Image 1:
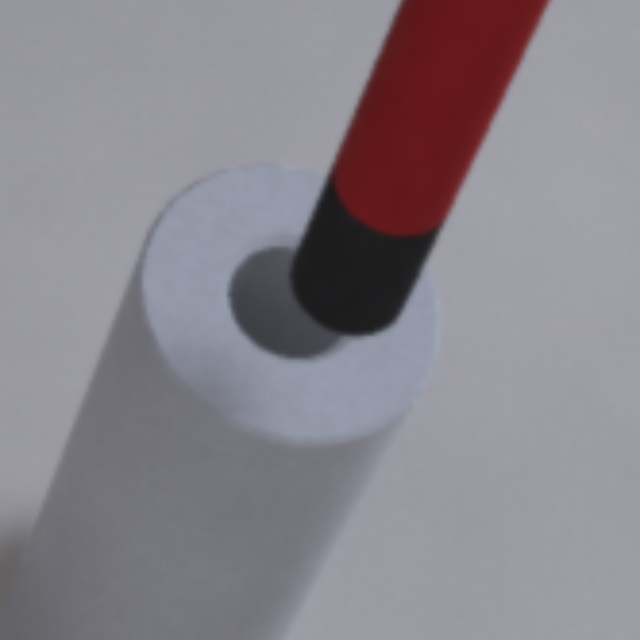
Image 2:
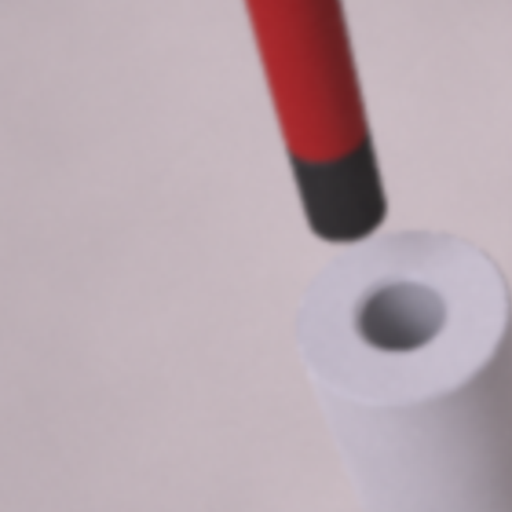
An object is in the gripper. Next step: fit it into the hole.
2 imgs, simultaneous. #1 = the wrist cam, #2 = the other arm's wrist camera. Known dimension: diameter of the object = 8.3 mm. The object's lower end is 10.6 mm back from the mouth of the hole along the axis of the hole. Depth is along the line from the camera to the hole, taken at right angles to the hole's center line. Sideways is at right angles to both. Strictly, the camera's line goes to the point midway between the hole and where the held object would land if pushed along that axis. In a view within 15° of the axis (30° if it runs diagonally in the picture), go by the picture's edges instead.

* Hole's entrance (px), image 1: (291, 296)
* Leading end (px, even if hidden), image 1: (344, 291)
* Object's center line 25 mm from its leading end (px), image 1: (440, 75)
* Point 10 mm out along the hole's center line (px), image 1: (324, 224)
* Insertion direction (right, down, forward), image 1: [-0.22, 0.69, 0.69]
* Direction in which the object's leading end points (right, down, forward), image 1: [-0.21, 0.71, 0.67]
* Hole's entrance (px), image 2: (401, 311)
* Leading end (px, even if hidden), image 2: (348, 217)
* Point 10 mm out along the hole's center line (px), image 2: (384, 250)
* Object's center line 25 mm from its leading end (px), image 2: (302, 37)
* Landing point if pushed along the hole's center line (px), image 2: (368, 283)
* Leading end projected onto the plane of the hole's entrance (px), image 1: (307, 366)

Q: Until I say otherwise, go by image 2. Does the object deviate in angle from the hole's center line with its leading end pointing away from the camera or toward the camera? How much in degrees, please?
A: Away, 2°

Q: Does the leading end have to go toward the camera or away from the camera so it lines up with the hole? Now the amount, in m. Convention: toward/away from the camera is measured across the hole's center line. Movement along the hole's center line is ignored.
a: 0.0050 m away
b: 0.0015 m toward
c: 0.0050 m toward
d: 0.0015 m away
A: c

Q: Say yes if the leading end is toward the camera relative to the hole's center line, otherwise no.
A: No

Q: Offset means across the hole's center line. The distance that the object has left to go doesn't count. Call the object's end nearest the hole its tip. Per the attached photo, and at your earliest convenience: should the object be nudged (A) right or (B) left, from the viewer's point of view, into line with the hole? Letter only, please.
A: A

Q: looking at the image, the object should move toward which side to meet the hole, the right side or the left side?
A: the right side

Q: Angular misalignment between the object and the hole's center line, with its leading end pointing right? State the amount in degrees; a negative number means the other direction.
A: -1

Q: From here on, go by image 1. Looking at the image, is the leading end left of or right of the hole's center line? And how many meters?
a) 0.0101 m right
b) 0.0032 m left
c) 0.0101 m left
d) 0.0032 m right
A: d

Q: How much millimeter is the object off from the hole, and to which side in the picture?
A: 3.2 mm to the right
